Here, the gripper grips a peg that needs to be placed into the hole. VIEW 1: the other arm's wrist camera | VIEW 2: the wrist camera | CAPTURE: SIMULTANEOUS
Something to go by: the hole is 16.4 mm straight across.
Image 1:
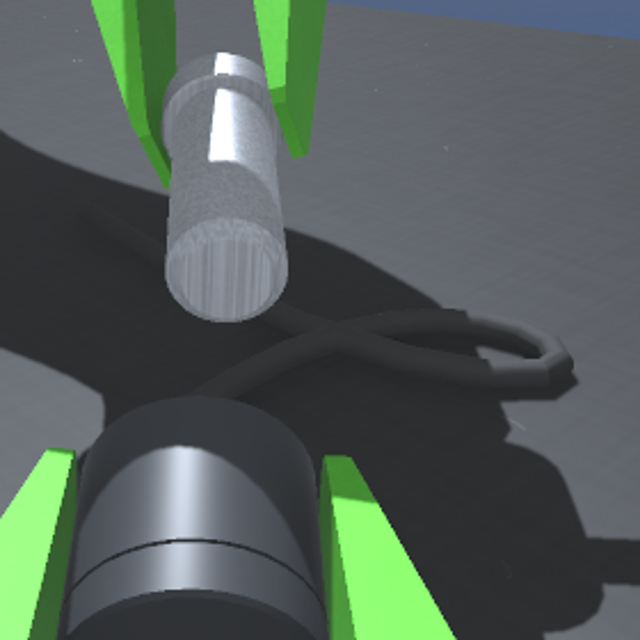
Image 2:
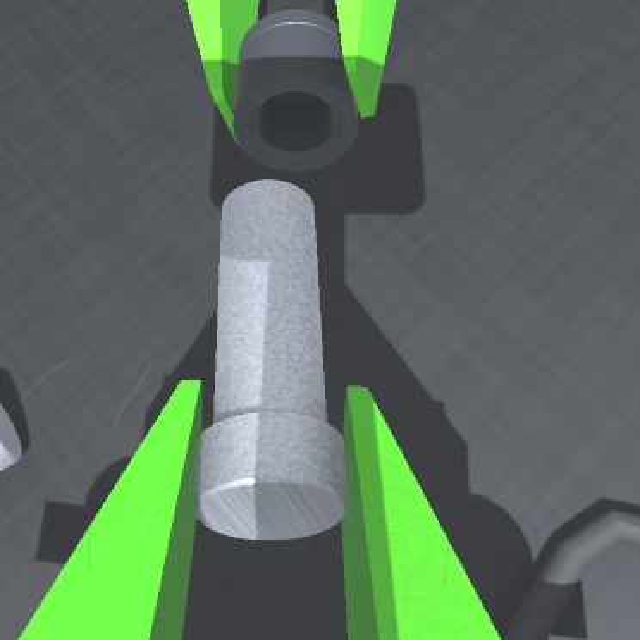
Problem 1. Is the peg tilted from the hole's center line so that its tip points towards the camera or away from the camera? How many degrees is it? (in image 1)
towards, 3°

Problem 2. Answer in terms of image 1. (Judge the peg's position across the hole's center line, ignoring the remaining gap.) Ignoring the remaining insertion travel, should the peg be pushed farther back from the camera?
Yes.

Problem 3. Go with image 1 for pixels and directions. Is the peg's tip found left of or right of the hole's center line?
right

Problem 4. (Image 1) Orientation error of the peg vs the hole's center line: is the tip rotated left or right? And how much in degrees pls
right, 1°

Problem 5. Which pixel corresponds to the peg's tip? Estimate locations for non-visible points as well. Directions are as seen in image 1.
[227, 280]

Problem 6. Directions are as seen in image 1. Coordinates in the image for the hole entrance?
[198, 485]

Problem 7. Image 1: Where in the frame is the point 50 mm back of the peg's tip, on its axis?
[222, 114]

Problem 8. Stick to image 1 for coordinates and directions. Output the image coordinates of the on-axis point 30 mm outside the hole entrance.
[204, 311]

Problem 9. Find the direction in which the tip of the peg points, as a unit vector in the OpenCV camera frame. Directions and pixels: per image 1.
[0.02, 0.40, -0.92]

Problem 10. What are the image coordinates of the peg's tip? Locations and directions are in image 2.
[267, 202]

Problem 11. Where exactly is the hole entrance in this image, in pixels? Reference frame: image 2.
[295, 127]

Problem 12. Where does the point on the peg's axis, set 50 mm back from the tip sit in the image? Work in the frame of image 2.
[270, 490]

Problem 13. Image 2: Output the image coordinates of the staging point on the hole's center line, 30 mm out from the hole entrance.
[294, 240]

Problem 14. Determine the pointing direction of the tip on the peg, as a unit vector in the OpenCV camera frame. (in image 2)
[-0.02, -0.71, 0.70]

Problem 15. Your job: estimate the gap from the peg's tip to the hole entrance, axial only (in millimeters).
27.0 mm

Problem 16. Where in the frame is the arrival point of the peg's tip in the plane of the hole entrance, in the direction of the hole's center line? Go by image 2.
[271, 102]

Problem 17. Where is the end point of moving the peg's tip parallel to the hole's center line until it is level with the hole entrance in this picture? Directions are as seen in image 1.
[226, 434]

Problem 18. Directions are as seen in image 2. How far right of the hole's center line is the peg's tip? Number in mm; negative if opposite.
-4.8
